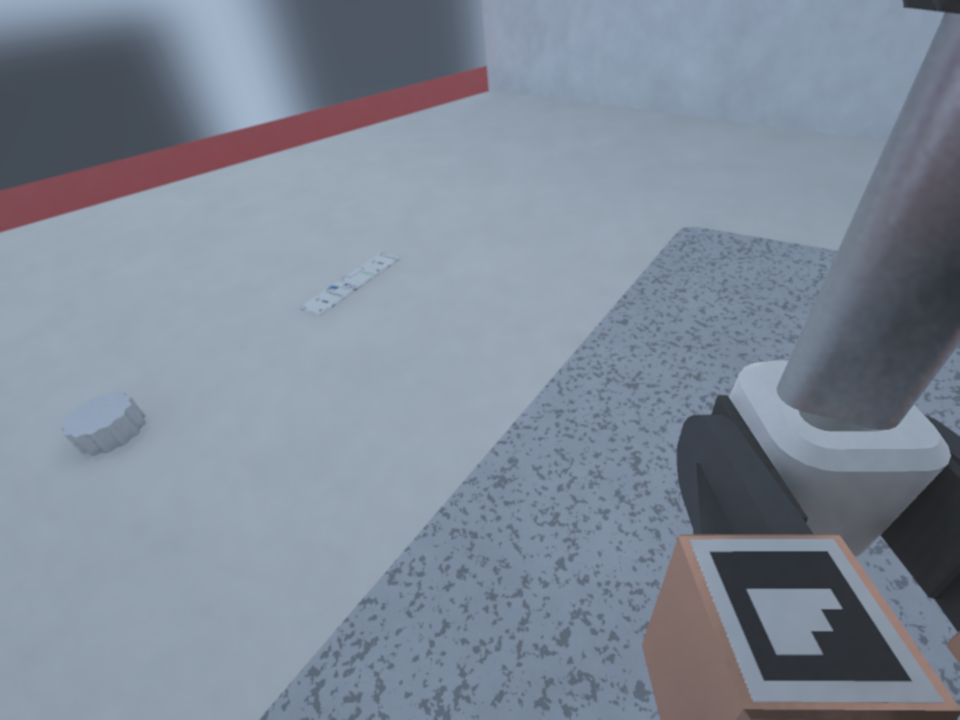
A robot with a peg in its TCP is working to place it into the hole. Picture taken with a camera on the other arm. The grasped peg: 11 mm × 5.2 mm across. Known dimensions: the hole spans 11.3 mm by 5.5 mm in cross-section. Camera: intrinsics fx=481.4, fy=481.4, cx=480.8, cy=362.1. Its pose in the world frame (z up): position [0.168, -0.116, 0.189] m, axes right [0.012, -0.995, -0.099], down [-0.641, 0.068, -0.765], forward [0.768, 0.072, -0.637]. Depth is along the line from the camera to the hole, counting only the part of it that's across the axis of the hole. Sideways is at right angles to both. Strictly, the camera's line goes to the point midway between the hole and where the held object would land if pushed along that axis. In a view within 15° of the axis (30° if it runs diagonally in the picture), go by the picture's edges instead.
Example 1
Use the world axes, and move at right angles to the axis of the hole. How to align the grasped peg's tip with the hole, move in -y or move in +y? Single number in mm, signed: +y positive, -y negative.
-11
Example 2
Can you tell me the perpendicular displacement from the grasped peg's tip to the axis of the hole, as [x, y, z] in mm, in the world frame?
[9.1, -11.1, -0.8]
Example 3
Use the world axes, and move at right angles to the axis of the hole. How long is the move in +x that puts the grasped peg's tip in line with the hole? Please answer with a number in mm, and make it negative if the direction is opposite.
9
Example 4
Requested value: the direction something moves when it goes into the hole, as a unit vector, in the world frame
[0.00, 0.07, -1.00]
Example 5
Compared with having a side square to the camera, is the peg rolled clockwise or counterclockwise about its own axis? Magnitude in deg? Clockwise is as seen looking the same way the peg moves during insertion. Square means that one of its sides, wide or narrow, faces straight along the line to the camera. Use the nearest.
Counterclockwise, 17°
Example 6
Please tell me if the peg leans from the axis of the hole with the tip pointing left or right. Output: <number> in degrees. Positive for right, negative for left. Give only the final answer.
1
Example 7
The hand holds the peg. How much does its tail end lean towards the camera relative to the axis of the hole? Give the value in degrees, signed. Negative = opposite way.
6
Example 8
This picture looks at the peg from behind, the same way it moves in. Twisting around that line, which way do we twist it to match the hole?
Counterclockwise.
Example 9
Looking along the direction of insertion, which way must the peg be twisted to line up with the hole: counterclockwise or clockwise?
counterclockwise
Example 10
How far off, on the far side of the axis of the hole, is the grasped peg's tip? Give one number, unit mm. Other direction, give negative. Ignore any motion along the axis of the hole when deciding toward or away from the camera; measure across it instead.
-14
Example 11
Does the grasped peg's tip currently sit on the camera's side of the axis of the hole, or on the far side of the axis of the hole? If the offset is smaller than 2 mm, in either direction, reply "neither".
Camera's side
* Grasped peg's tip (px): (835, 402)
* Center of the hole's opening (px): (843, 416)
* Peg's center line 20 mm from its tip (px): (939, 225)
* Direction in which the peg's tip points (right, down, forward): [0.11, 0.72, 0.68]
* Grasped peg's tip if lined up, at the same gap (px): (889, 346)
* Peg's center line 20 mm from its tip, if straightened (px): (951, 218)
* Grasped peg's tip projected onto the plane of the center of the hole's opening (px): (791, 472)
